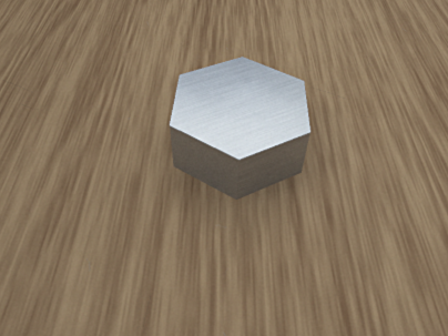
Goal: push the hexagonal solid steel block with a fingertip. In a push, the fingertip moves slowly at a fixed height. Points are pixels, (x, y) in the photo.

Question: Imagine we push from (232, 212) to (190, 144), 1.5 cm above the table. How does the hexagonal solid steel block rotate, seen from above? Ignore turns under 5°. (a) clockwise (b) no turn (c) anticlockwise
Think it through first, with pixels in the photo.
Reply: In the photo, it goes mostly up.
The center of mass is at (239, 123). Projected to the push's height, it's at (239, 118).
The push's line passes left of the center of mass.
Pushing up, left of the center of mass, turns it clockwise.
Answer: a
